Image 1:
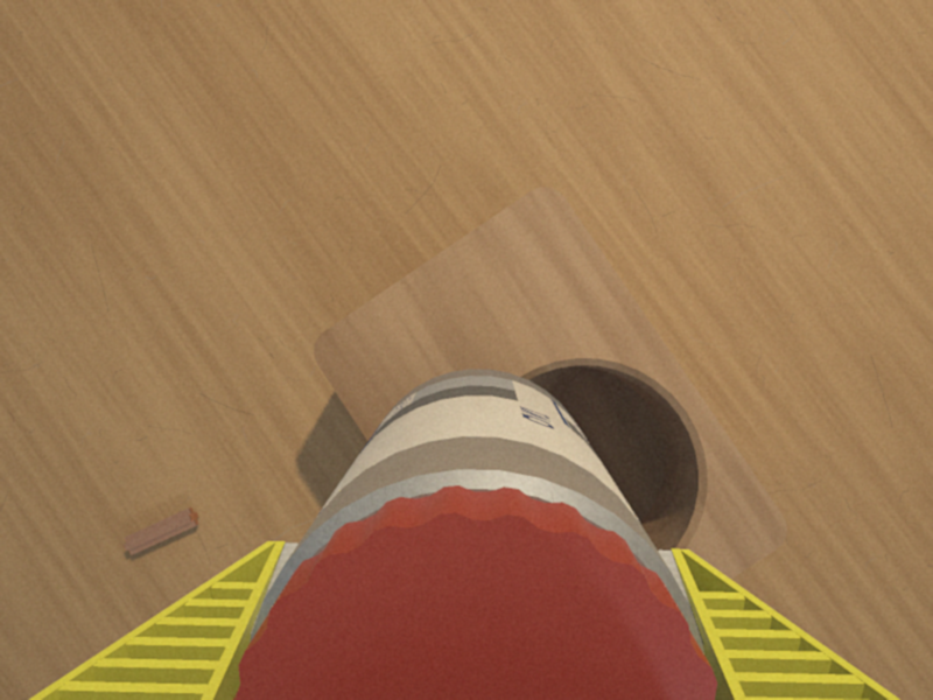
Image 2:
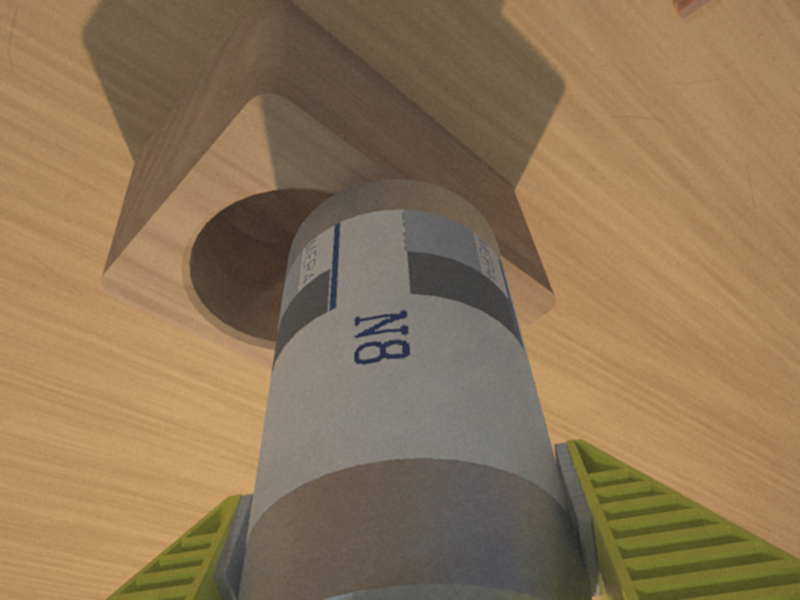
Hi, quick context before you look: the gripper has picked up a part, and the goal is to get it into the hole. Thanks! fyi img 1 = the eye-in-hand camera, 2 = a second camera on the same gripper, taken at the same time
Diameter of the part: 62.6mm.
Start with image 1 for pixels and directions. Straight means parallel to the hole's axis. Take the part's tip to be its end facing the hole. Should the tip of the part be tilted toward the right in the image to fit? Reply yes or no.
yes
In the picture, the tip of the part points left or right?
left
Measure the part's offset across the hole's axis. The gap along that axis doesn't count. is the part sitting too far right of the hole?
no
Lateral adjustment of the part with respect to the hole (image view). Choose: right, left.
Right
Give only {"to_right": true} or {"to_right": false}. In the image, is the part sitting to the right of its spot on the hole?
{"to_right": false}
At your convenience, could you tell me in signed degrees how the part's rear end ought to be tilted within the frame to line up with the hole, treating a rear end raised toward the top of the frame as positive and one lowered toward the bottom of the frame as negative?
+7°
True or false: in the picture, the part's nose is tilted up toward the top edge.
True
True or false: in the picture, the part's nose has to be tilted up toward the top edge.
False
